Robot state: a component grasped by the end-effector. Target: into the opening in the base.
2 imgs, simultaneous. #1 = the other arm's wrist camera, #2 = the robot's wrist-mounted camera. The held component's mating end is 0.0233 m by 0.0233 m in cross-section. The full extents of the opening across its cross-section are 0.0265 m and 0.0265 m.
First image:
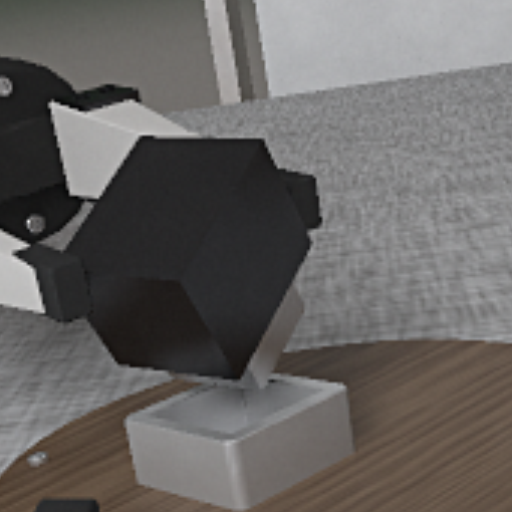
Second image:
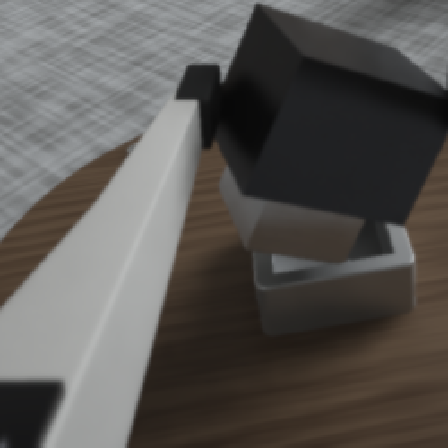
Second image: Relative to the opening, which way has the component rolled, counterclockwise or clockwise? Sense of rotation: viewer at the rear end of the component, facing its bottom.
counterclockwise

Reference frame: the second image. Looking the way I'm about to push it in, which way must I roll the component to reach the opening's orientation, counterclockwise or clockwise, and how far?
Clockwise, 12°.

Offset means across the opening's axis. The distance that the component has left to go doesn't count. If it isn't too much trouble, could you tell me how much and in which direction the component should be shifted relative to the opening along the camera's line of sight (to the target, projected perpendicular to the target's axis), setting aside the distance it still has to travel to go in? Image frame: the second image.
9 mm away from the camera

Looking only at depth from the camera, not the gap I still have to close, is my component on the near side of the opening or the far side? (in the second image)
It's on the near side.

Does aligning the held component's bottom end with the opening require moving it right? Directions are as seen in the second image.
yes

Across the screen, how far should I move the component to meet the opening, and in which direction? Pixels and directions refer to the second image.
11 mm to the right

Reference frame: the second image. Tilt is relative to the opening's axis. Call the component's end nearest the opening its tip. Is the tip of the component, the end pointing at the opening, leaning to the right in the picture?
No

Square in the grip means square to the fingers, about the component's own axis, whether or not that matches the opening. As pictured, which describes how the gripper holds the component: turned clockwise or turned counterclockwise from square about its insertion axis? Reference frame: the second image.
It's held turned counterclockwise from square.

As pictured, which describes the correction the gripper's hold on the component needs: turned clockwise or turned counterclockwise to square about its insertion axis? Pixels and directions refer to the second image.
It needs to be turned clockwise.

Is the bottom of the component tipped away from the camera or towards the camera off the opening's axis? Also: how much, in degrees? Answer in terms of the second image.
13° towards

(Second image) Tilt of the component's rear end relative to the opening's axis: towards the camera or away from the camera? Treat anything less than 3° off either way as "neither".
away
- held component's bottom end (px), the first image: [240, 345]
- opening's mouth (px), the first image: [235, 401]
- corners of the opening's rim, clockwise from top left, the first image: [146, 414], [238, 374], [323, 389], [231, 432]
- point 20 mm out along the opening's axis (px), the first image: [218, 310]
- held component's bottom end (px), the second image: [277, 226]
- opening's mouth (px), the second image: [325, 220]
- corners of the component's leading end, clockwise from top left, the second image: [219, 190], [304, 206], [339, 264], [245, 250]
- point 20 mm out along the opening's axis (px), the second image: [318, 151]
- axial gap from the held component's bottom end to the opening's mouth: 8 mm
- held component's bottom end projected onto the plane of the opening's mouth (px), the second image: [281, 254]
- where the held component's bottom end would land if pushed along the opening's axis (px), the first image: [246, 380]
